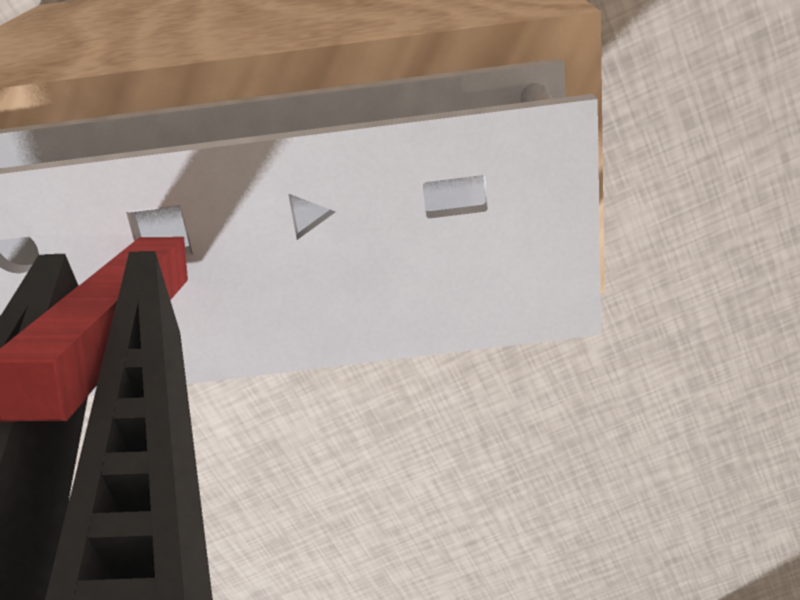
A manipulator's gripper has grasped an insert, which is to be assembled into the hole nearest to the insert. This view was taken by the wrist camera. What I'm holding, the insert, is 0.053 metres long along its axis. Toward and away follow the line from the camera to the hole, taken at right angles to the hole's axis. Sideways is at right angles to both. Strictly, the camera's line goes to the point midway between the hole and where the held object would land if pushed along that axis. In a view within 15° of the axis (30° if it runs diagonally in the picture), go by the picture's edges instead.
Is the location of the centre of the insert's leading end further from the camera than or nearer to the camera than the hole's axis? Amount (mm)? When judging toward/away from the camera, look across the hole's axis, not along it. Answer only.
3.2 mm further
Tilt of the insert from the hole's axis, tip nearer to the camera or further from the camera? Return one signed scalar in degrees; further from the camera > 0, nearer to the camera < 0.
7
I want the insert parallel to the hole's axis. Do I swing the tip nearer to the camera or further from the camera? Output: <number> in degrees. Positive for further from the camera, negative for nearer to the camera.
-7
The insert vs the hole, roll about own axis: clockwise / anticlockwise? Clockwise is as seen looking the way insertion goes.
clockwise
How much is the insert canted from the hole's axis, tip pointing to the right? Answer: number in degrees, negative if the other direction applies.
8
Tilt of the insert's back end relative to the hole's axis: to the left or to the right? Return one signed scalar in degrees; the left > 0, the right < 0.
8
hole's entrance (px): (159, 233)
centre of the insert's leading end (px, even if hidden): (164, 258)
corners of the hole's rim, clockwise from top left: (128, 213), (179, 207), (190, 253), (141, 259)
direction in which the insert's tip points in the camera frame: [0.03, -0.30, 0.95]
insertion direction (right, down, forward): [-0.03, -0.45, 0.89]
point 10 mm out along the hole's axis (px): (146, 259)
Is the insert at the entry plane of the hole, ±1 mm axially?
yes
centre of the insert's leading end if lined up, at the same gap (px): (158, 235)
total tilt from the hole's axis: 10 degrees
